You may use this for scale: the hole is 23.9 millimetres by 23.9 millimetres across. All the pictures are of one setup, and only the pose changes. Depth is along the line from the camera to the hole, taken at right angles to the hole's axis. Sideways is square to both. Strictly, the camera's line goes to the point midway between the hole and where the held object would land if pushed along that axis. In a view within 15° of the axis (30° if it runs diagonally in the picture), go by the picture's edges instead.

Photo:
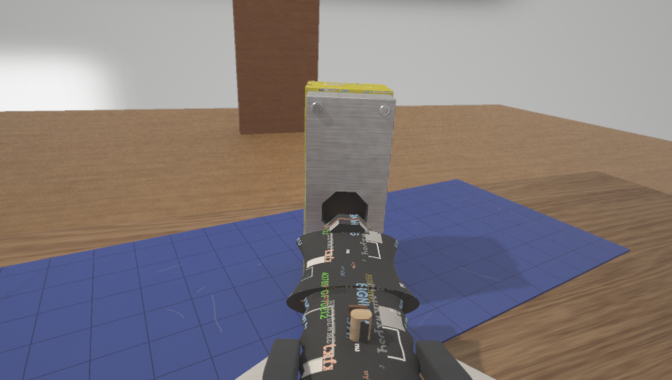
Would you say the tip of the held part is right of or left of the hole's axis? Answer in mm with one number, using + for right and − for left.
0.0

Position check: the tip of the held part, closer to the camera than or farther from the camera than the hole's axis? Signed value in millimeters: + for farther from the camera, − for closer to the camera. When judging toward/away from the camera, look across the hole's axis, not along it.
0.0

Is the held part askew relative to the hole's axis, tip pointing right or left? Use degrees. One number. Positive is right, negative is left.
0

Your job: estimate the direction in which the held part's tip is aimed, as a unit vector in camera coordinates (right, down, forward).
[-0.03, -0.37, 0.93]

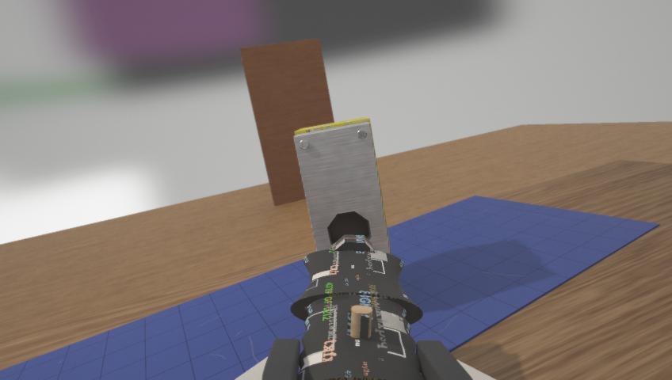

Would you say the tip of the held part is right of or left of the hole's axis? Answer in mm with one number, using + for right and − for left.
+1.4

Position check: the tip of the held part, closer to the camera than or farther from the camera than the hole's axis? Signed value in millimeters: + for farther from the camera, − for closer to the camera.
-1.6

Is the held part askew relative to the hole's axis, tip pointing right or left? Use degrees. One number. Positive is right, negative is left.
0

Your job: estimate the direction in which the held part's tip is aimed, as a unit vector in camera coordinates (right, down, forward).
[0.01, -0.22, 0.98]

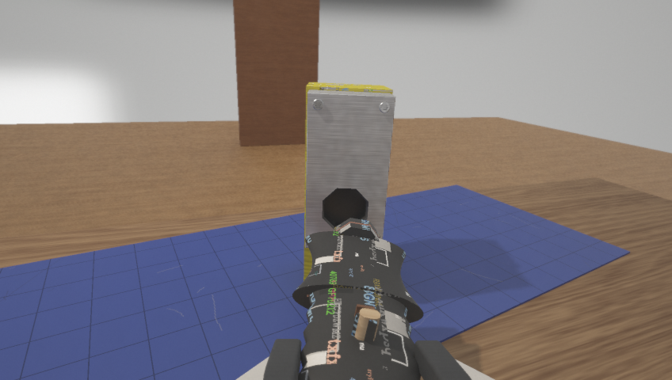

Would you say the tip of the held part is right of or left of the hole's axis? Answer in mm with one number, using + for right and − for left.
+3.3

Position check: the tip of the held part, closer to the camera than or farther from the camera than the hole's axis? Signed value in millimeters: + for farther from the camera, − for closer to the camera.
+5.2

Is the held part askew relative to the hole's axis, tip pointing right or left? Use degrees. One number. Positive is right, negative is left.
+3

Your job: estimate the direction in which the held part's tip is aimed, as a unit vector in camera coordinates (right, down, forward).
[0.02, -0.33, 0.94]

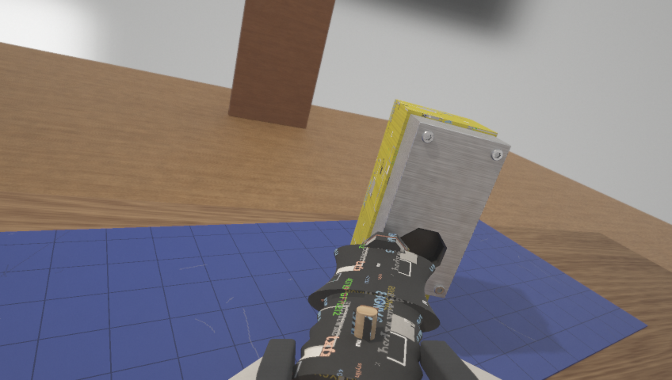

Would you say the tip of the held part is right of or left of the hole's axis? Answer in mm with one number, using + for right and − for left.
-17.1

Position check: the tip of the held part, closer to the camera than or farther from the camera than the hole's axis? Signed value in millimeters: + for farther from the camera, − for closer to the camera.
-7.9

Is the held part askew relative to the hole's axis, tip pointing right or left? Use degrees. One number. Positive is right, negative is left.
+10

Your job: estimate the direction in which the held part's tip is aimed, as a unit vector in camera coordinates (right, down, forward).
[0.20, -0.24, 0.95]

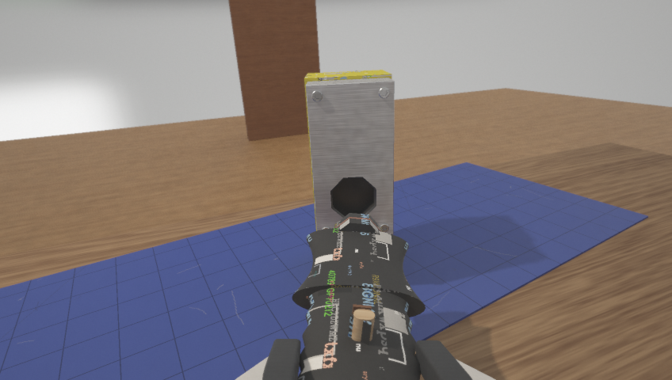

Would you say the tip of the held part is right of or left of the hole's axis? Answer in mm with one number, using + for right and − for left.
-1.0

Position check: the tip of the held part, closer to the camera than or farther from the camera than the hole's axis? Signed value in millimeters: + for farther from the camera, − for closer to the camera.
+6.0

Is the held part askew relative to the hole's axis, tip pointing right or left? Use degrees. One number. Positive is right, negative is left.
+4

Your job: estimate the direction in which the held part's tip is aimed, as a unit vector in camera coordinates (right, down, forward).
[0.03, -0.37, 0.93]

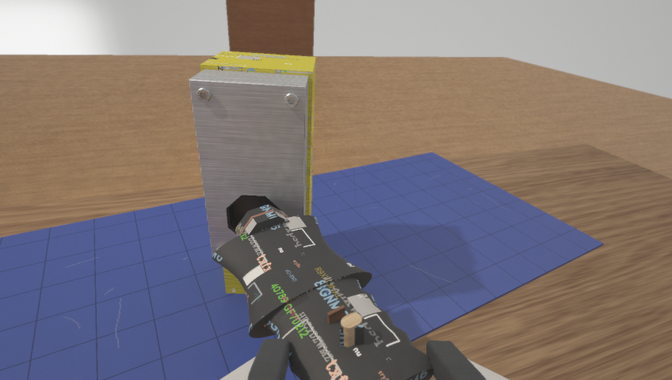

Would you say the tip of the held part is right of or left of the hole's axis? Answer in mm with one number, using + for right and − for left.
+3.9

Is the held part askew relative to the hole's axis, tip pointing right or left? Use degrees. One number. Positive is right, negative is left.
-29

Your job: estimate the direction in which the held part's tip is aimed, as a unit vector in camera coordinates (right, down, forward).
[-0.53, -0.43, 0.73]

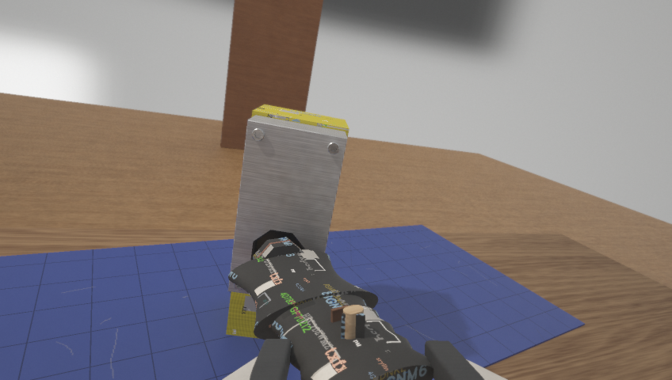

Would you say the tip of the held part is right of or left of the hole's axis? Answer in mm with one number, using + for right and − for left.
0.0

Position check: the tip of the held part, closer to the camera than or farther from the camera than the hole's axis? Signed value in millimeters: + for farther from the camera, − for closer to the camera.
+0.2

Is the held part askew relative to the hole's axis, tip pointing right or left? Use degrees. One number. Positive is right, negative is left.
-23

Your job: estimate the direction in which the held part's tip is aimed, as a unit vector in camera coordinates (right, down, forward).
[-0.46, -0.21, 0.86]

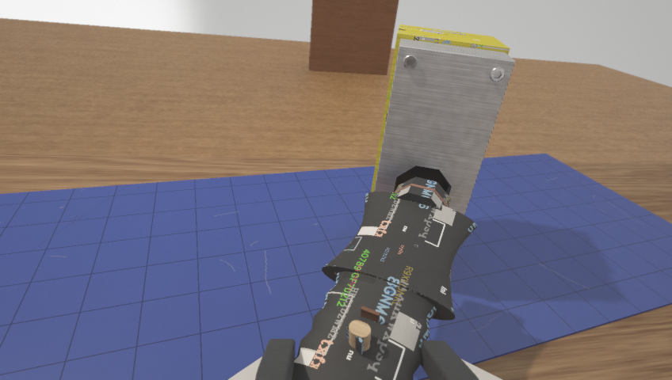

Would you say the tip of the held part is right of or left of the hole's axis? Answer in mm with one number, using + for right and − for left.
+0.7

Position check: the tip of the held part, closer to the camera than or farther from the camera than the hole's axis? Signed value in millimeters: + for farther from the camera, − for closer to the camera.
-3.1

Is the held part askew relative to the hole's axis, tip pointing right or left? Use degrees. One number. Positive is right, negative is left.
+16

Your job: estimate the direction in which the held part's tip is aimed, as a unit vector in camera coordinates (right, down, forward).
[0.41, -0.61, 0.68]
